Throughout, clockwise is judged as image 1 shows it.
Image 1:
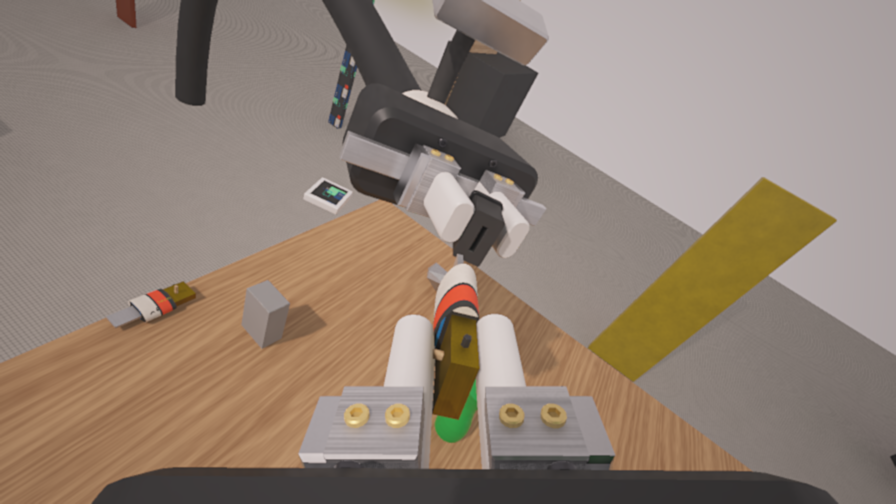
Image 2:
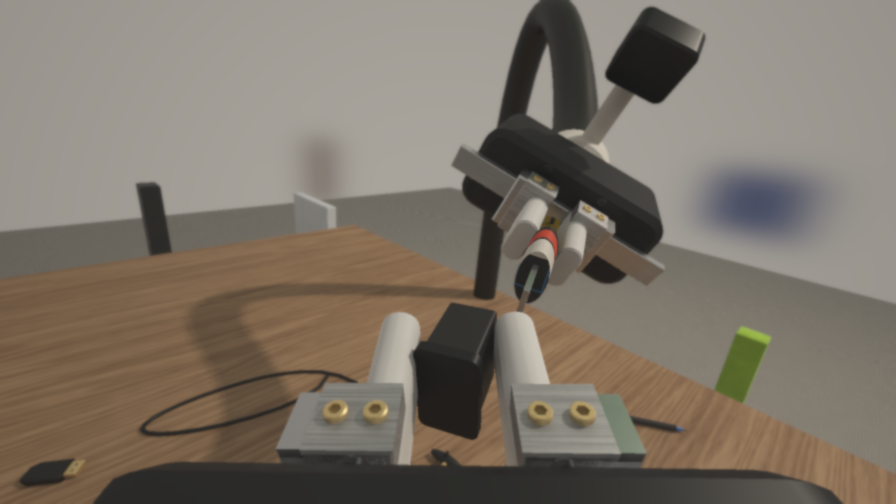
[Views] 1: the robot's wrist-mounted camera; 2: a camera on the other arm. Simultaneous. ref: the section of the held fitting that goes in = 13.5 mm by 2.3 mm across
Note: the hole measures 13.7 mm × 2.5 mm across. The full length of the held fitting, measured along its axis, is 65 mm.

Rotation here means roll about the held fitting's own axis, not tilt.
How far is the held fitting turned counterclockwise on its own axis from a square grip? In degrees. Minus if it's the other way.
-16
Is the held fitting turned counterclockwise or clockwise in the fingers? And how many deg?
Clockwise, 16 deg
